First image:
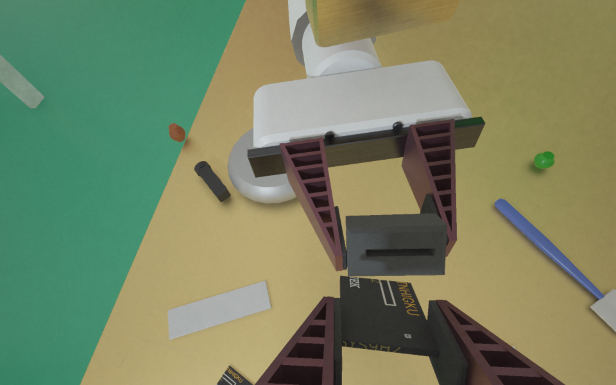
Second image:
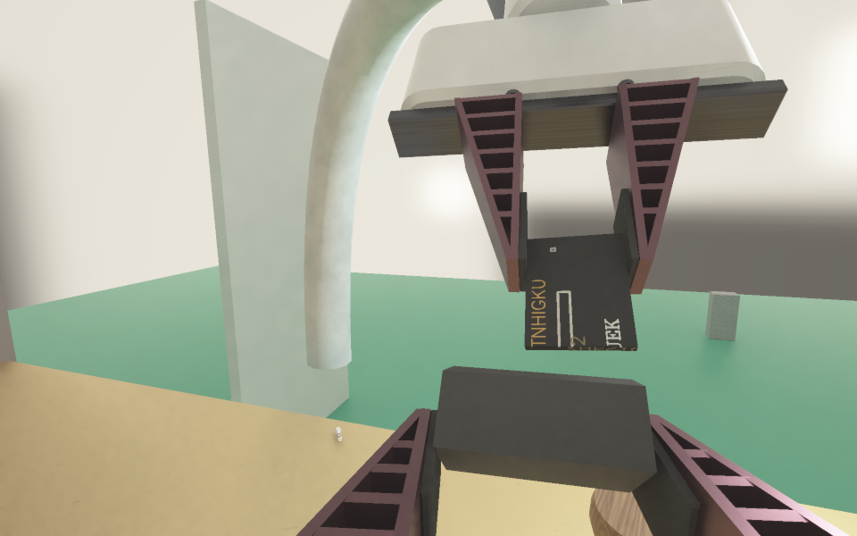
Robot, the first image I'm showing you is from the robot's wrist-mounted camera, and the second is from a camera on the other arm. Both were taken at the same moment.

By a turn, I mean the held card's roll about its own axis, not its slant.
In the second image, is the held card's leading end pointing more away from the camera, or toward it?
Toward
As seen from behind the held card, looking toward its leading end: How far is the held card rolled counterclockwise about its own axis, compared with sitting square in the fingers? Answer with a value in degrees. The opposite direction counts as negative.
-5
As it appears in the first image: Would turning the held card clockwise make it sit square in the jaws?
No
